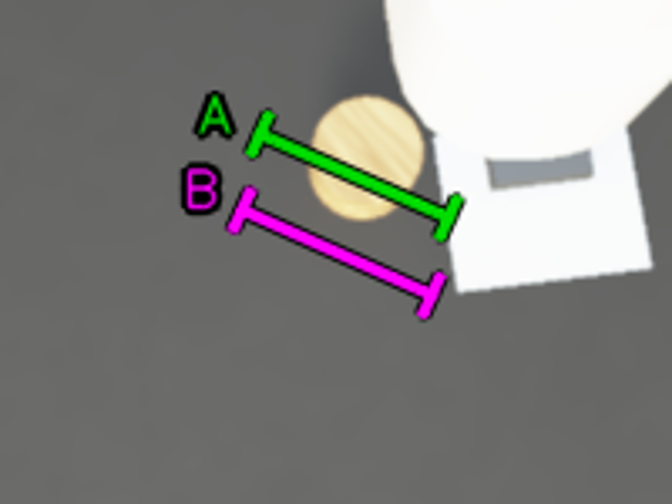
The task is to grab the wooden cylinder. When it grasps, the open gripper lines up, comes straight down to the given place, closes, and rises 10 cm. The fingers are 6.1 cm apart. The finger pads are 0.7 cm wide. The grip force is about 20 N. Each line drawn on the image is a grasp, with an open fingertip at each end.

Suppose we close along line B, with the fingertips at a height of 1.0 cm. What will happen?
The fingers miss it, and close on air.
